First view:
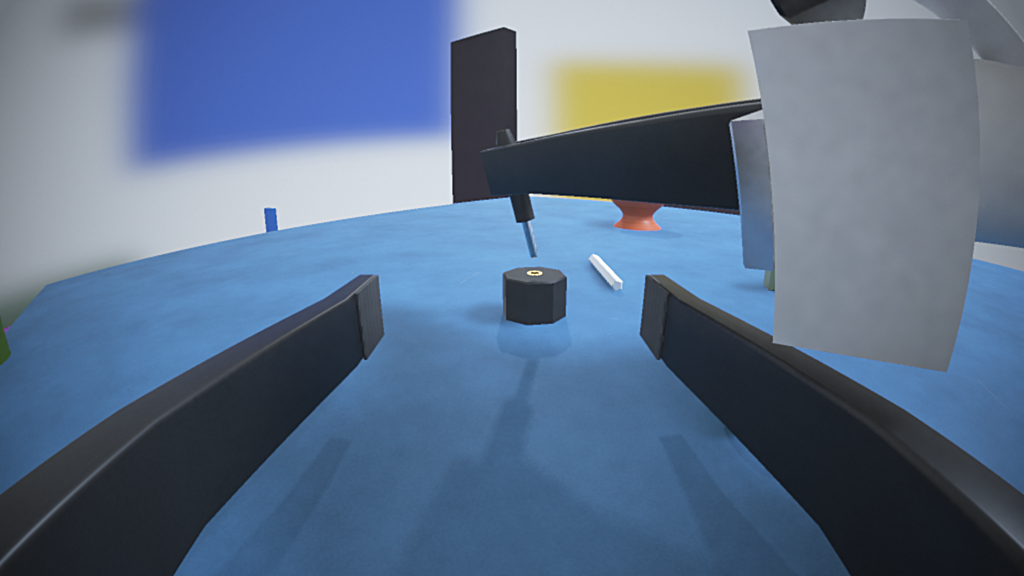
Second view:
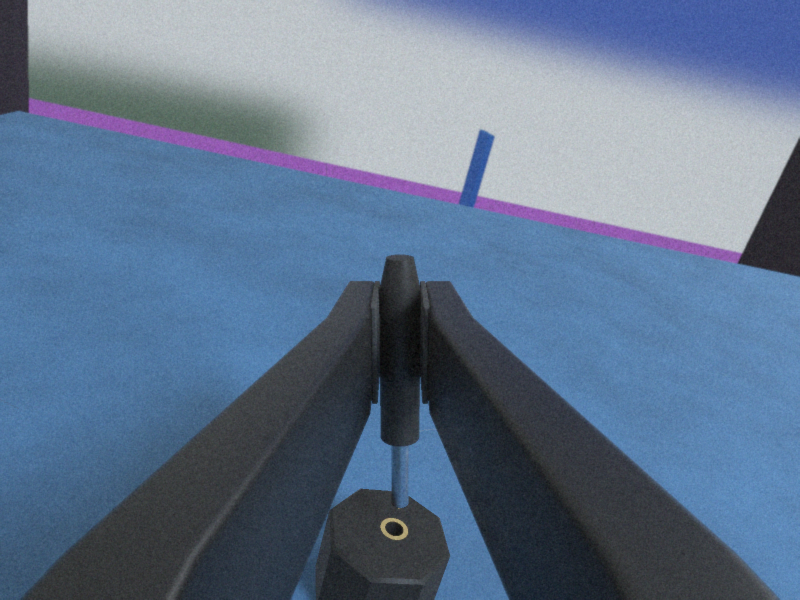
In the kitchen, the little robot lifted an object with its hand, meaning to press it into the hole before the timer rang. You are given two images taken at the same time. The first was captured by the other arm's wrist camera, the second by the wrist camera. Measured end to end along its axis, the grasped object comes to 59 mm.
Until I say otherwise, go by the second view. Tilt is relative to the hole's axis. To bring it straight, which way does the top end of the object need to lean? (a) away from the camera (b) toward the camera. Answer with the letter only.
b

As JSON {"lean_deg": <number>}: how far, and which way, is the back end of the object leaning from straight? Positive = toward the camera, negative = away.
{"lean_deg": -3.0}

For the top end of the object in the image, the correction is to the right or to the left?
right

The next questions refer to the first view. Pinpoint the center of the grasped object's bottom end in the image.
(534, 256)

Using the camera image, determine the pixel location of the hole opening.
(534, 273)

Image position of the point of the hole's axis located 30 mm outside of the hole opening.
(534, 208)

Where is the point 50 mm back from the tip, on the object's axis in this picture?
(507, 150)

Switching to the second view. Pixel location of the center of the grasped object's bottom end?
(399, 504)

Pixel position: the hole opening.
(394, 528)

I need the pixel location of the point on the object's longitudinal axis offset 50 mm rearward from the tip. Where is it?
(399, 300)

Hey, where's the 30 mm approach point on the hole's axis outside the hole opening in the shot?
(425, 427)

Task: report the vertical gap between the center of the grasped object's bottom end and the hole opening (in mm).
7.9 mm

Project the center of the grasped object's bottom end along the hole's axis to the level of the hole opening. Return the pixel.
(392, 529)

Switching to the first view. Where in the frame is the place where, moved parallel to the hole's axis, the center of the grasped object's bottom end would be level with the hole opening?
(534, 273)
